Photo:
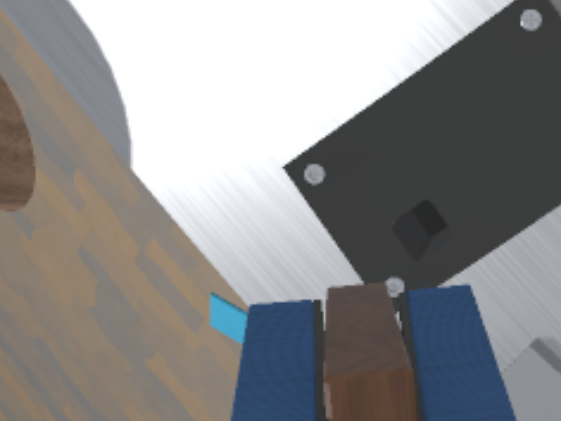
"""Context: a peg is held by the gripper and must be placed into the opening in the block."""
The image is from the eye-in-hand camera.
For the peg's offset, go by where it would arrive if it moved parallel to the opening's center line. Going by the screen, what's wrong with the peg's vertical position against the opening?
It's high
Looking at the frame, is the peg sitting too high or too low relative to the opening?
Too high
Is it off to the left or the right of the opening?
left
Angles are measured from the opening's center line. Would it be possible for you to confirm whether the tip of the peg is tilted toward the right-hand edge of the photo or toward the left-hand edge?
It is tilted toward the left-hand edge.
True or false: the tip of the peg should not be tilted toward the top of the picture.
False
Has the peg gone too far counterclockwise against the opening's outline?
No
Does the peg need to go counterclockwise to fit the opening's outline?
Yes
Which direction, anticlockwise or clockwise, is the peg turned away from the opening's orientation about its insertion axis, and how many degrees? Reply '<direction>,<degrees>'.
clockwise,30
